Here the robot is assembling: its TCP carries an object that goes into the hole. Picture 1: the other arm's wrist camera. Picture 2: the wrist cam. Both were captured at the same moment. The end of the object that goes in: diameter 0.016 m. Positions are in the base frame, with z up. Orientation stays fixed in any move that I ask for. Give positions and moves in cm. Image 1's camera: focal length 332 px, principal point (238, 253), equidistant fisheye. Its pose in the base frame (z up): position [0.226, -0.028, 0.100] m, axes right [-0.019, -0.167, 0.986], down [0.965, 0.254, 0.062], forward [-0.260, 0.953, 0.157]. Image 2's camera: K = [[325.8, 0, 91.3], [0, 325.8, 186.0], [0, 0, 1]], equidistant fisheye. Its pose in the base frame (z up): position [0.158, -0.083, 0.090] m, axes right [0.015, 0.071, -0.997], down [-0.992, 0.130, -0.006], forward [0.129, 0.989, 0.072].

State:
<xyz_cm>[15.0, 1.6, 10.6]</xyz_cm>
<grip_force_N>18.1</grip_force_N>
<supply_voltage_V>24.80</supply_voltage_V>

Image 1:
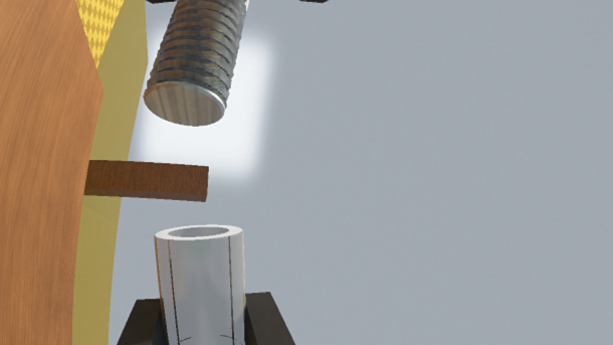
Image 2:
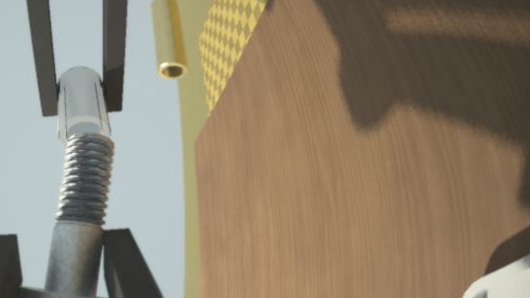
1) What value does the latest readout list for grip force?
18.1 N
